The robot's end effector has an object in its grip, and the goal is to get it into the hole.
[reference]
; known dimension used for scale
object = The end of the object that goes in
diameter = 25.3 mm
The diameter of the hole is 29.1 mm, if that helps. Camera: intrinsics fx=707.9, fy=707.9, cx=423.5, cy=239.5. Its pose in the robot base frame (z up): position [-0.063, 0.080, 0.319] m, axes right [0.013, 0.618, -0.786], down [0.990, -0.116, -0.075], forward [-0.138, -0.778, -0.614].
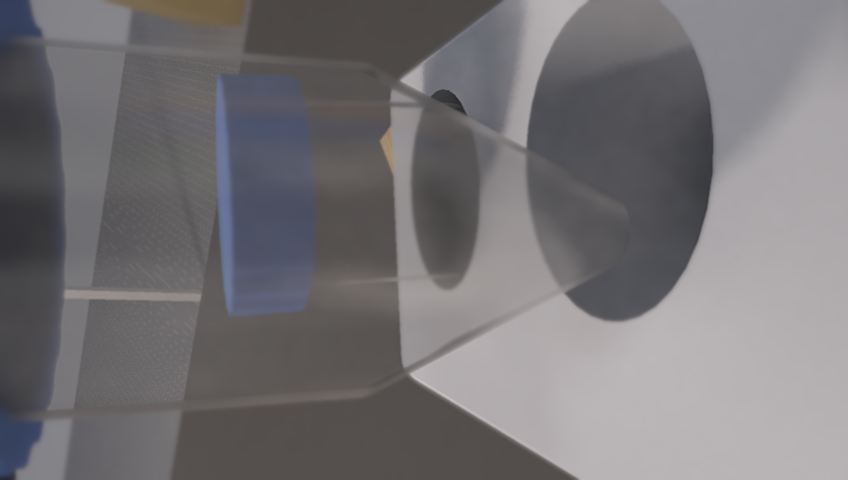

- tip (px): (608, 230)
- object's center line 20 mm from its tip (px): (388, 230)
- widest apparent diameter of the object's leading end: 72 px
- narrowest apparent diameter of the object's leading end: 40 px
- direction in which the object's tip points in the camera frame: [0.95, 0.00, 0.32]
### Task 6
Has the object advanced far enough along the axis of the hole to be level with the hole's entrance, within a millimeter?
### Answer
yes
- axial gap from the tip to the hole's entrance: 0.3 mm
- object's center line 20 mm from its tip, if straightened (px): (389, 241)
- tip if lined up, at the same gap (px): (596, 159)
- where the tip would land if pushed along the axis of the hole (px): (611, 230)
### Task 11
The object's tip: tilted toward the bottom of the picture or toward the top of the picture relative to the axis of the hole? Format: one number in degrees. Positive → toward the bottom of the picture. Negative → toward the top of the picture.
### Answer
2
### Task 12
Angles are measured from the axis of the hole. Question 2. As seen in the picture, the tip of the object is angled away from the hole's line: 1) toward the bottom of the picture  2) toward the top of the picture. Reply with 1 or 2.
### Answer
1
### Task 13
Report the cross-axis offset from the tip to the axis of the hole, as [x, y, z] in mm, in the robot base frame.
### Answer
[-6.5, -0.7, 0.3]
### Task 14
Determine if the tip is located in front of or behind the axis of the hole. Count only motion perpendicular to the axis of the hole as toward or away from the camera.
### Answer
in front
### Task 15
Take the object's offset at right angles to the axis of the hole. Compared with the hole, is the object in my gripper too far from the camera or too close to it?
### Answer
It's too close to the camera.
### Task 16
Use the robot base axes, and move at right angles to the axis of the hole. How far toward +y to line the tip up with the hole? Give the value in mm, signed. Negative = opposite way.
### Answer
-0.7
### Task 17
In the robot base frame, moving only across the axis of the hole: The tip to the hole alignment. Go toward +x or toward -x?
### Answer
-x
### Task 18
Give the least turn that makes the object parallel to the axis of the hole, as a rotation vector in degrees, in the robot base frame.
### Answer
[0, 2, 1]
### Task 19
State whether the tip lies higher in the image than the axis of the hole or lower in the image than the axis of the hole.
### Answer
lower
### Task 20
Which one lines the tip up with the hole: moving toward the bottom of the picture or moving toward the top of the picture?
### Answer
up
